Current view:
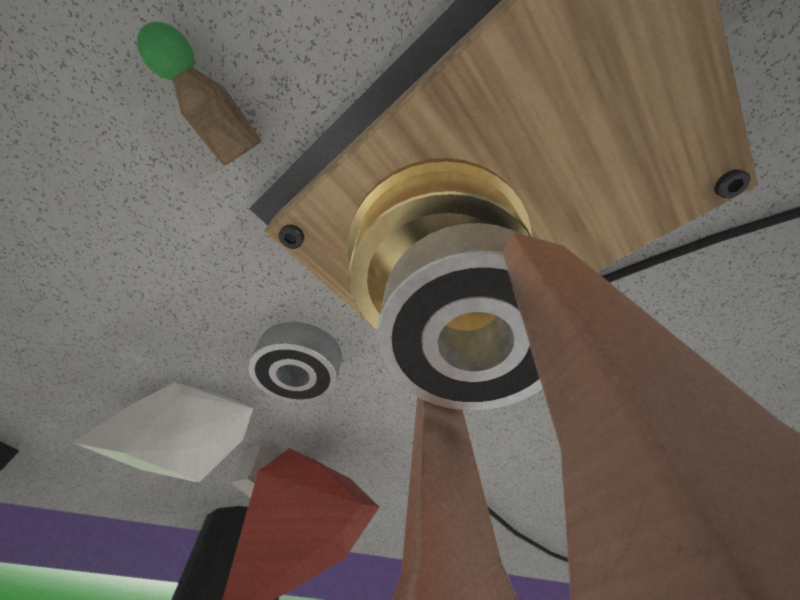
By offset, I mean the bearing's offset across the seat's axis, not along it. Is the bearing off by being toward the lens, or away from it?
Toward the lens, 1.5 mm.
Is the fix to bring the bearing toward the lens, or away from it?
Away from the lens, 1.5 mm.
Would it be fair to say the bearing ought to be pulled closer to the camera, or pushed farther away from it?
pushed
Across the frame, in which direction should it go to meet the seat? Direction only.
left
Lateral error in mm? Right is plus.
4.6 mm
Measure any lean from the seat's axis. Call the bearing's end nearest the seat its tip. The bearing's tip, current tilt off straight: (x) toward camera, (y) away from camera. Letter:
y
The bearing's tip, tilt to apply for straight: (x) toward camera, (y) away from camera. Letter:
x
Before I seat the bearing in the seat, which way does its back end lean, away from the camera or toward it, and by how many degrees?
Toward the camera, by 5.8 degrees.
